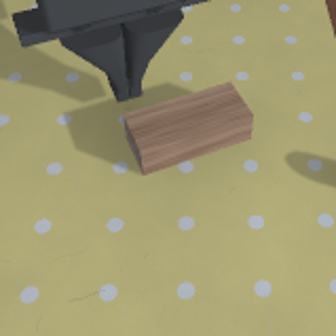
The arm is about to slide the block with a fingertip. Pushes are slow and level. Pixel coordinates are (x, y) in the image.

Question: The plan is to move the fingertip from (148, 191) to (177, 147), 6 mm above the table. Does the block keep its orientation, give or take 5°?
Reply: No
